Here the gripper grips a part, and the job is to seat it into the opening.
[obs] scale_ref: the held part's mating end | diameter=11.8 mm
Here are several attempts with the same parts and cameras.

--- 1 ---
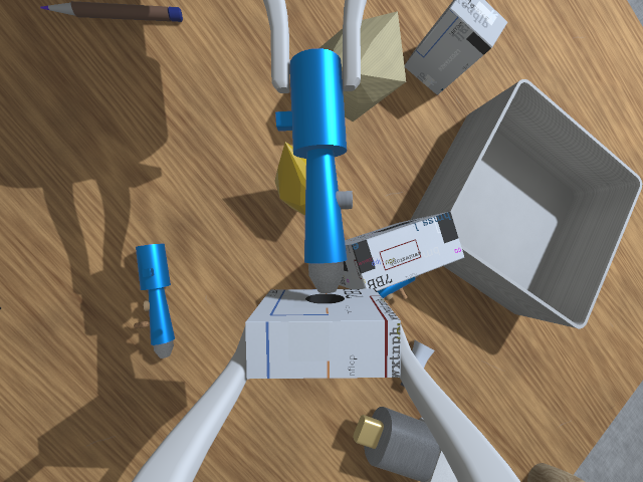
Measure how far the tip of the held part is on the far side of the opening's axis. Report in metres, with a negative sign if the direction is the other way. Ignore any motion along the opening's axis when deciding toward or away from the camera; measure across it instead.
-0.0045

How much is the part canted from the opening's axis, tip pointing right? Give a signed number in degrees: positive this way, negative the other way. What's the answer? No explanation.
2

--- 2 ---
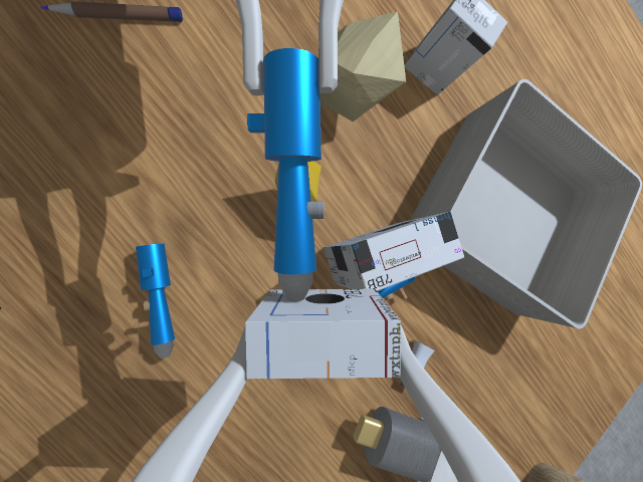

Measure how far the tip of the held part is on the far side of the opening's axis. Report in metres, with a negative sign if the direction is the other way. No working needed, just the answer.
-0.0026

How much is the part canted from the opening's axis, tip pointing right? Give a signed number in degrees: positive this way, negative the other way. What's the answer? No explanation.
0

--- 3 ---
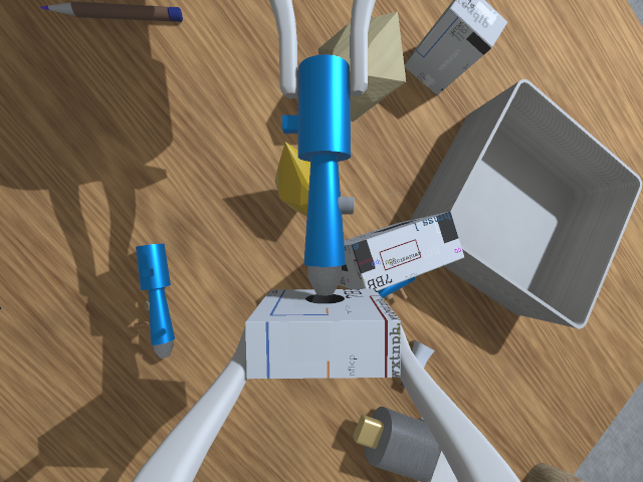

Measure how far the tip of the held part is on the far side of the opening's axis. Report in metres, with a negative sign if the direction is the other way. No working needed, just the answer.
-0.0019

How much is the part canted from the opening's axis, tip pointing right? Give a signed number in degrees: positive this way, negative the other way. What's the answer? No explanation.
0

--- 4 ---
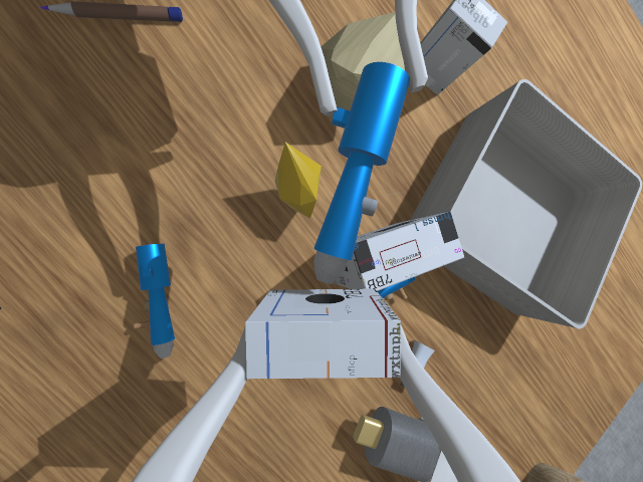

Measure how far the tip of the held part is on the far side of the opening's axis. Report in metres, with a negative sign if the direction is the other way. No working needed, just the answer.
0.0035

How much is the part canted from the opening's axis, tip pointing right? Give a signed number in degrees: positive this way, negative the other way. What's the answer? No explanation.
-17

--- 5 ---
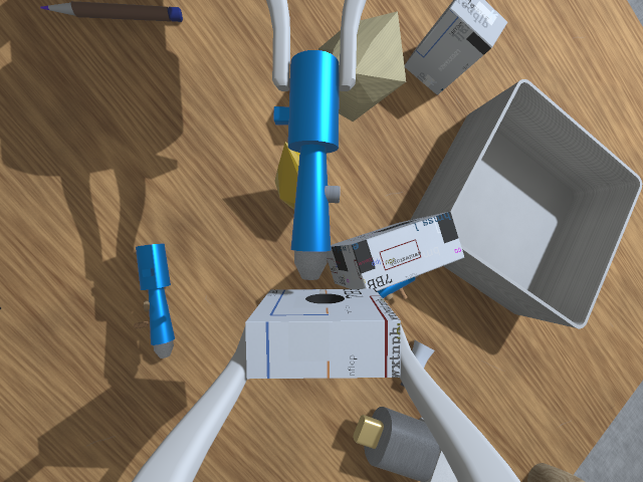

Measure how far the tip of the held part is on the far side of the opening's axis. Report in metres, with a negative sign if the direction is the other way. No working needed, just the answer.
0.0026

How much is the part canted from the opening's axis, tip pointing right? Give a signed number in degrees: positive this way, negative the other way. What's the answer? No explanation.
-2

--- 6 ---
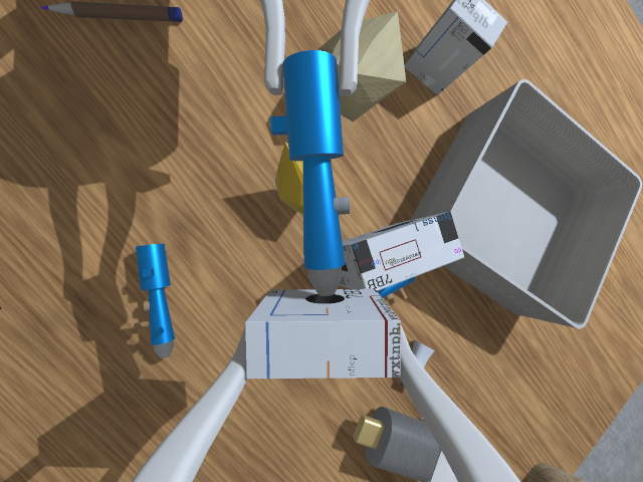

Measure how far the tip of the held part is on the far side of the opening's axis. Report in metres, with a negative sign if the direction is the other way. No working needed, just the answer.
-0.0002

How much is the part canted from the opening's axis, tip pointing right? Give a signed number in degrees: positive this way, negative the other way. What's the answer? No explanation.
4
